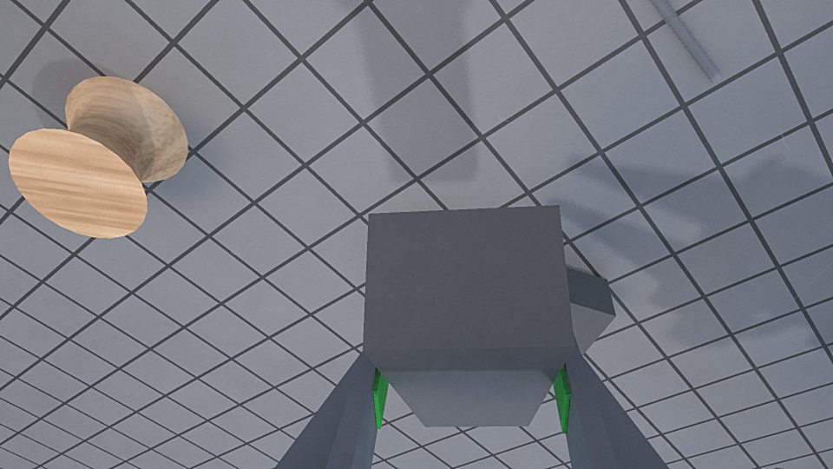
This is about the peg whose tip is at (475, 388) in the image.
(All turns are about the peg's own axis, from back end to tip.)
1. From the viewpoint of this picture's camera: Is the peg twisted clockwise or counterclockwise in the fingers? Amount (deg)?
1.7 degrees counterclockwise
